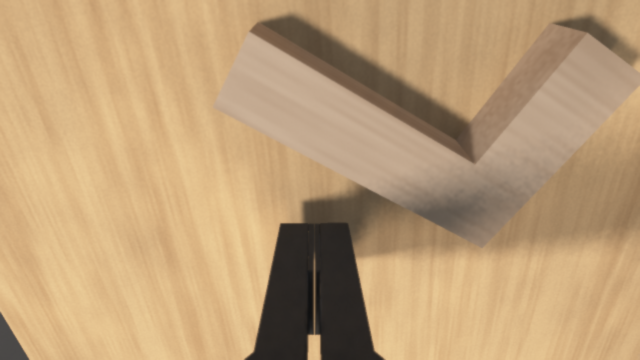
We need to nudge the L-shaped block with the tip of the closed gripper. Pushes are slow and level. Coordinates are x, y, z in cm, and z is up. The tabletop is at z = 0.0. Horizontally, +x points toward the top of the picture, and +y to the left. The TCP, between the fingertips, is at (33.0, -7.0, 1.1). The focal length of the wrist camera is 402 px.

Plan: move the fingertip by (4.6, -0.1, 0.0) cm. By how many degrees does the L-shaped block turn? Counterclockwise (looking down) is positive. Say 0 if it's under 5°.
-27
